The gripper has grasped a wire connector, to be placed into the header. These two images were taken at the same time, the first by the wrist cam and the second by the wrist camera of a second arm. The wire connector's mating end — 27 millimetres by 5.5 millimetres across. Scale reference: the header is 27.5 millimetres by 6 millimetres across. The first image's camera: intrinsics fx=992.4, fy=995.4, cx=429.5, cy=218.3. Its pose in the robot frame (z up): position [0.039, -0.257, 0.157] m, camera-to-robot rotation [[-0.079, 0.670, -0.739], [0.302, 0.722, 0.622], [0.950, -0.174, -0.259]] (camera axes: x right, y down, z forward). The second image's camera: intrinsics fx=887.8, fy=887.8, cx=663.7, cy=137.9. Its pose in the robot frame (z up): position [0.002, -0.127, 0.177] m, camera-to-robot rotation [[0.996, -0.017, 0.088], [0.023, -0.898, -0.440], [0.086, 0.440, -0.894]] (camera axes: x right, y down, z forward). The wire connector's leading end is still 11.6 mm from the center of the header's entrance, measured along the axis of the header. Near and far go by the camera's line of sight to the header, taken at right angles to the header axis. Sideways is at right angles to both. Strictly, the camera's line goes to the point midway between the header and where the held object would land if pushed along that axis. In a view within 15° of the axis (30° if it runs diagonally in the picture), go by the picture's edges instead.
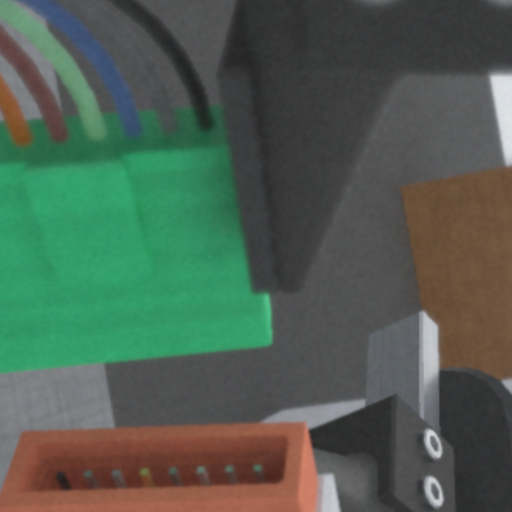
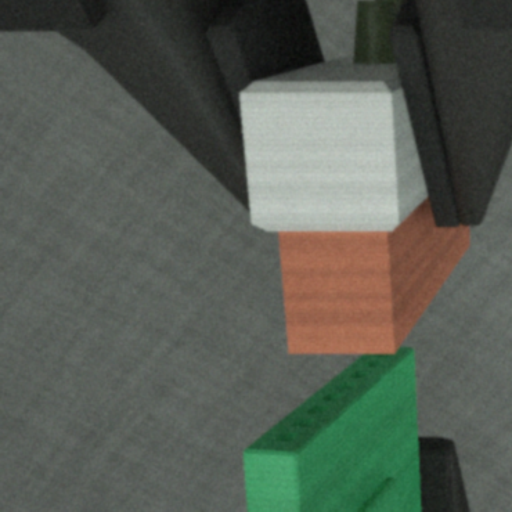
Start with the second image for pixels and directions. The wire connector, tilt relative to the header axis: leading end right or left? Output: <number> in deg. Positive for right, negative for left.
1
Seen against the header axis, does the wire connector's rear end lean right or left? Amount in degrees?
1° left
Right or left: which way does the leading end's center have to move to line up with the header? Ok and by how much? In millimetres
6.1 mm right
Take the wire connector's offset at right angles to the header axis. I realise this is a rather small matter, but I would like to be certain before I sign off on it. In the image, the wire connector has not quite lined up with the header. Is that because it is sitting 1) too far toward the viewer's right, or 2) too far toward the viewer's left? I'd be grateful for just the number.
2
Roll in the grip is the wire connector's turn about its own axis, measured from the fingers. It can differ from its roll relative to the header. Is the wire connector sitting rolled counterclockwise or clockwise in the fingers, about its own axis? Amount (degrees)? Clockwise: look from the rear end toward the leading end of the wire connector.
8° counterclockwise
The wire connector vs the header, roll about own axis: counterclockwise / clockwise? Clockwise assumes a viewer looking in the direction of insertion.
Counterclockwise
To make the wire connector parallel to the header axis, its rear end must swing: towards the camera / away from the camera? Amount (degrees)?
3° away
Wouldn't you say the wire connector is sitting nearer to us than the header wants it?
No
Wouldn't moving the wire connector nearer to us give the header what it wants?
Yes
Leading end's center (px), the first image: (137, 340)
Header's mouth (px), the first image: (155, 462)
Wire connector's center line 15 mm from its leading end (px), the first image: (106, 231)
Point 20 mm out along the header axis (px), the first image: (105, 335)
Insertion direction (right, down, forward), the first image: [0.04, 0.74, 0.67]
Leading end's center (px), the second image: (339, 391)
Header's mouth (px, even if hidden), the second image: (394, 290)
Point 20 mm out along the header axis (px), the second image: (404, 464)
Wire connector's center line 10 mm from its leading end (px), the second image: (344, 478)
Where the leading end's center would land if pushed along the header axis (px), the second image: (332, 288)
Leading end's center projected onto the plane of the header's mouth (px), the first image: (162, 411)
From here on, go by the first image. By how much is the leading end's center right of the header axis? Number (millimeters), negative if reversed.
2.5
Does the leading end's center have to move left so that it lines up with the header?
Yes
